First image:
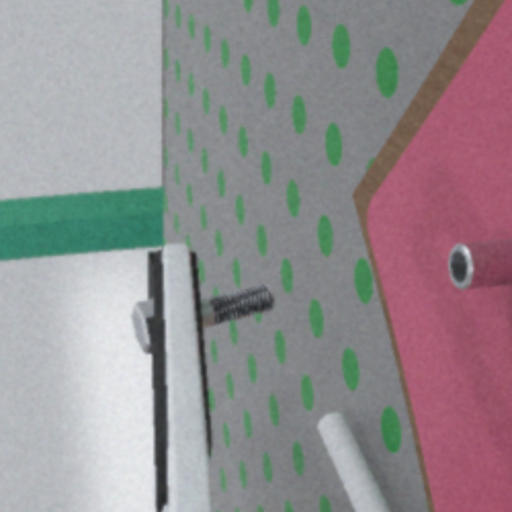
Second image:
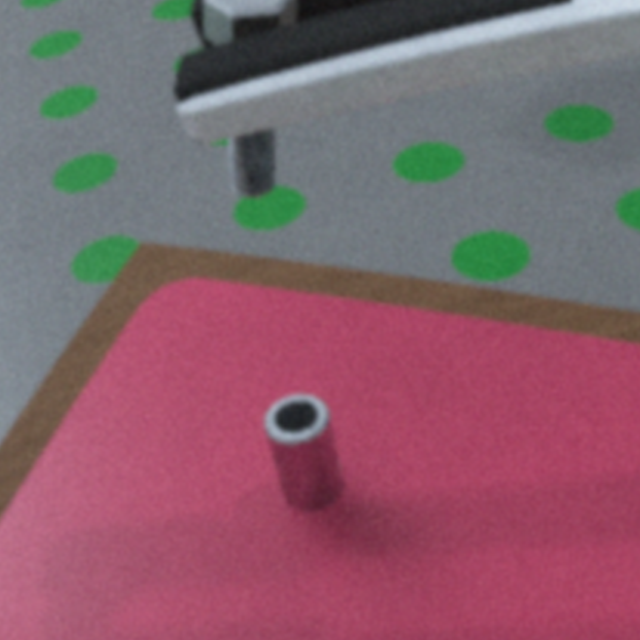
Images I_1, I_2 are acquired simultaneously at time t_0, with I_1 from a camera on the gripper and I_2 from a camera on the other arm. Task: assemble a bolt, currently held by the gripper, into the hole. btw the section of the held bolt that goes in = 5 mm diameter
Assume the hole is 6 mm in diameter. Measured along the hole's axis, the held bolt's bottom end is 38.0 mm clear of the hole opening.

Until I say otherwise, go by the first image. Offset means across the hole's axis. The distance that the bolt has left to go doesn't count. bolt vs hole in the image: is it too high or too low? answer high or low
low
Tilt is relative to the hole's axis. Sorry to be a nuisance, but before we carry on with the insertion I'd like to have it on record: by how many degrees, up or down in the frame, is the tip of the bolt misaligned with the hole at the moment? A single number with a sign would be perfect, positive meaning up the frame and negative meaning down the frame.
+8°
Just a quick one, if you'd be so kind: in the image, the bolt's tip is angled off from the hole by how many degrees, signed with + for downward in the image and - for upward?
-8°
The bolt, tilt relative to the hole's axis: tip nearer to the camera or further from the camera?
further
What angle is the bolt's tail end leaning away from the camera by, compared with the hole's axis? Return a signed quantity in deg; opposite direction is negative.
-5
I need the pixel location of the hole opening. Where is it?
[458, 266]
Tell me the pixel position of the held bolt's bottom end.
[268, 297]
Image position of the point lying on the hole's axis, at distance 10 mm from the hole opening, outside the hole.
[412, 271]
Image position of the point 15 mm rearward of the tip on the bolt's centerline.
[187, 317]
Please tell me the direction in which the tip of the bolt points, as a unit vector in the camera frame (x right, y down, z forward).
[0.95, -0.23, 0.21]
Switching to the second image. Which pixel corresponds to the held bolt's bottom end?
[252, 185]
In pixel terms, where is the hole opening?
[296, 416]
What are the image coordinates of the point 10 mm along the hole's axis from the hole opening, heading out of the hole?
[283, 361]
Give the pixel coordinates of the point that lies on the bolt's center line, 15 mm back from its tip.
[250, 67]
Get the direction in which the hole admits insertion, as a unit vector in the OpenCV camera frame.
[0.03, 0.63, 0.77]
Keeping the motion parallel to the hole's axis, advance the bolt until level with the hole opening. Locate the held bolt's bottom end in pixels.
[306, 425]
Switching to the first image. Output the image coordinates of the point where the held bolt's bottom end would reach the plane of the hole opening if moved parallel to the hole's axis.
[458, 278]
